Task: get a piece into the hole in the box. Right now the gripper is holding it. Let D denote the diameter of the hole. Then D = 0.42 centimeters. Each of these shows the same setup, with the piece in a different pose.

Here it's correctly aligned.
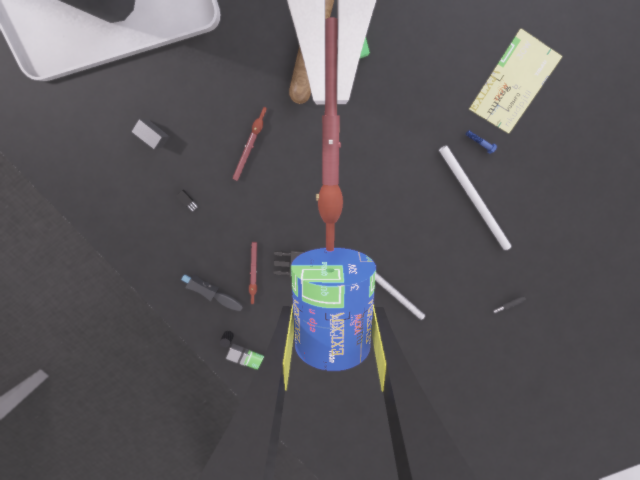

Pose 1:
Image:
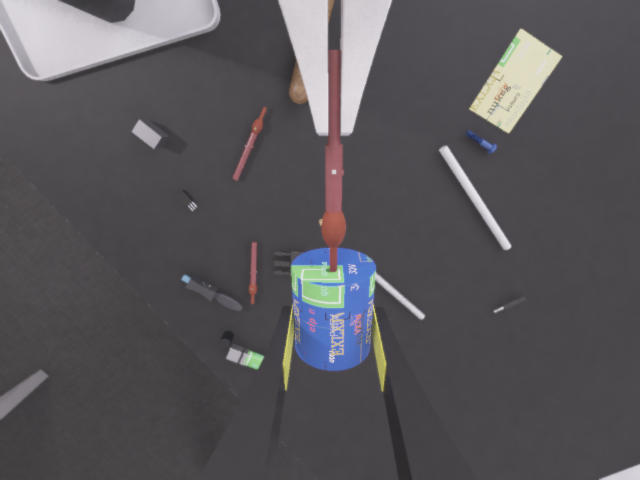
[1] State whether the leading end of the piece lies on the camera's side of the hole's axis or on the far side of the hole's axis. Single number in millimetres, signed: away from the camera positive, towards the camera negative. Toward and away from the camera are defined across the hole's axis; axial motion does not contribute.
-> -0.6
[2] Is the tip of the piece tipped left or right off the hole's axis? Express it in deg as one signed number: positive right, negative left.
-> 0
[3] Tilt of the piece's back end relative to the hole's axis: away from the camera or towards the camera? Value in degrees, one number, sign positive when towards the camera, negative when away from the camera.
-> 5

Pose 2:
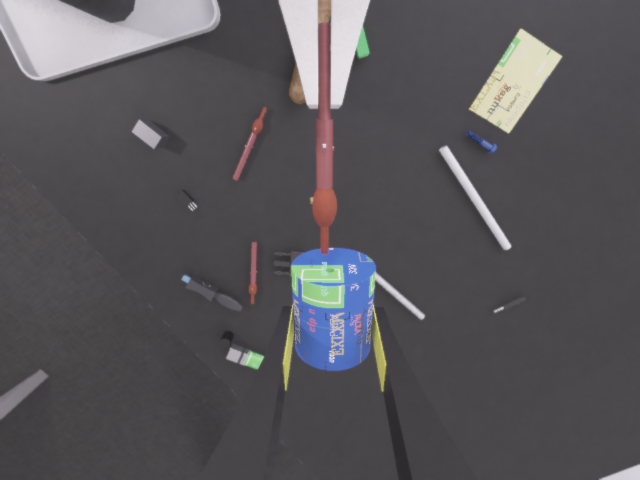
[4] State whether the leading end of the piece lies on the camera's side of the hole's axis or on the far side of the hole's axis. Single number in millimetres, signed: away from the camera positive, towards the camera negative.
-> 0.0
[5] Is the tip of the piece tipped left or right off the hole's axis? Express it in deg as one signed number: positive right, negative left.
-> 0
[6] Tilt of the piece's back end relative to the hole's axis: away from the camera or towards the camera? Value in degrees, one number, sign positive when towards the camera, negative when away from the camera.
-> 0

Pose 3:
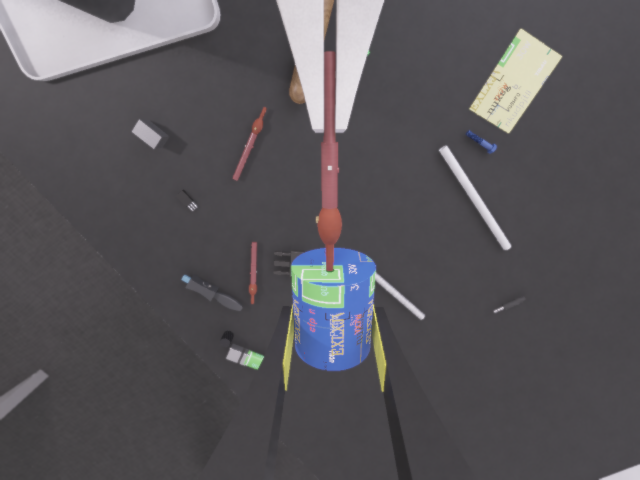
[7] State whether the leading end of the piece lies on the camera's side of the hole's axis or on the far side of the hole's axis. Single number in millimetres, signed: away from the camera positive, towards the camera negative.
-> 0.1
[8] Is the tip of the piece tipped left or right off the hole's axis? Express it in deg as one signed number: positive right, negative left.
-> 0
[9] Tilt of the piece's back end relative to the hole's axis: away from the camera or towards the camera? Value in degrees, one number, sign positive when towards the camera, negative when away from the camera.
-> 0

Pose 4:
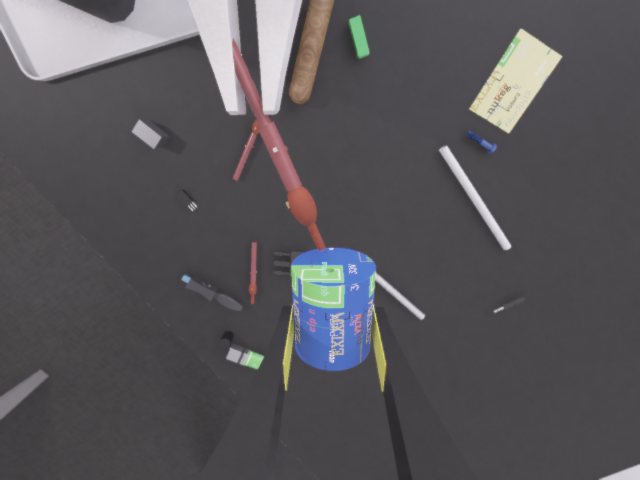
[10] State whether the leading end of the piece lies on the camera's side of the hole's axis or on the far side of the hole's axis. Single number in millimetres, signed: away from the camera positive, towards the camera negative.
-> -0.9
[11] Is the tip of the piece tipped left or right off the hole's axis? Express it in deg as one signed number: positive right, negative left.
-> 22
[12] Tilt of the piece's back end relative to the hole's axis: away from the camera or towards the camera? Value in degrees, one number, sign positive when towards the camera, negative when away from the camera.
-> 2

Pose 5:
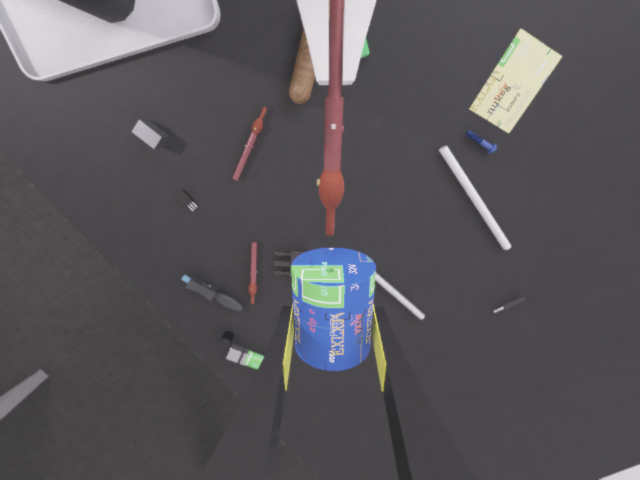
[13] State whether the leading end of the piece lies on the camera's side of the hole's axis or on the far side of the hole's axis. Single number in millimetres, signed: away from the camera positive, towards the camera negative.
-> 2.6
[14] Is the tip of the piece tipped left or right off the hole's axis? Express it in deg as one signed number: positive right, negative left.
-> -1
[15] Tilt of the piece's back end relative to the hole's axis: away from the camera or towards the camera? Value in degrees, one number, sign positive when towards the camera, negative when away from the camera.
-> 9

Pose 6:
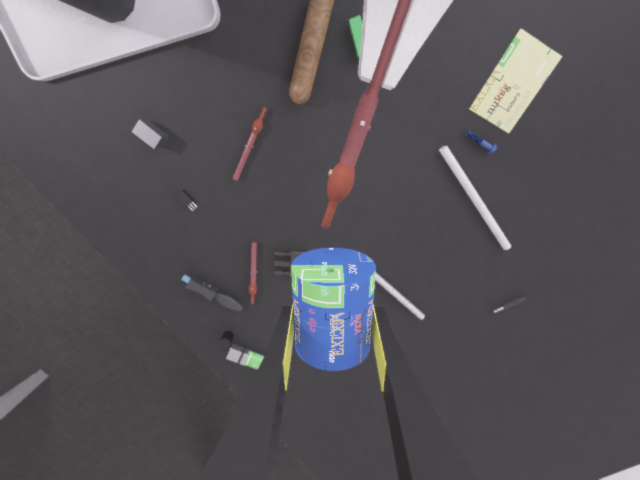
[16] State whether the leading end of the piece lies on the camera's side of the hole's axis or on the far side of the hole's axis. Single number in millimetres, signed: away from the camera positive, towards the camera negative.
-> 4.7
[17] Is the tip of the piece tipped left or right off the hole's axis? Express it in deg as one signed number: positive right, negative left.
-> -17
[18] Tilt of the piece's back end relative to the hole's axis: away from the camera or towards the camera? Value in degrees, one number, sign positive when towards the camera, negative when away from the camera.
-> 7

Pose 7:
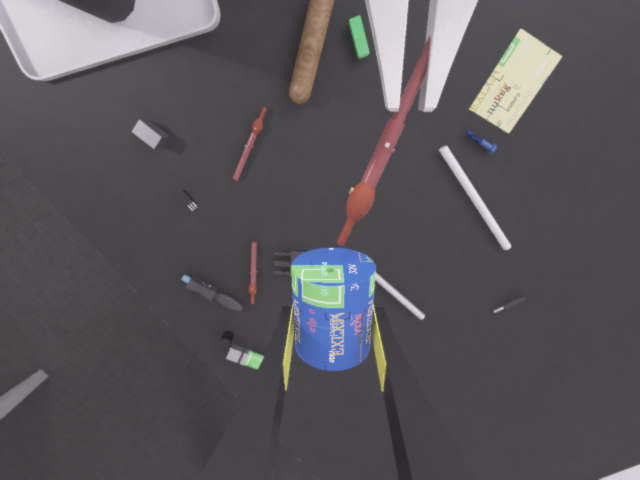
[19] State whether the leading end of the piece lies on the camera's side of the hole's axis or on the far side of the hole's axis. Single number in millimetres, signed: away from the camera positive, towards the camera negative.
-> 2.5
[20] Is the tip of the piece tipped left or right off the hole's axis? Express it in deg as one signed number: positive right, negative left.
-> -22
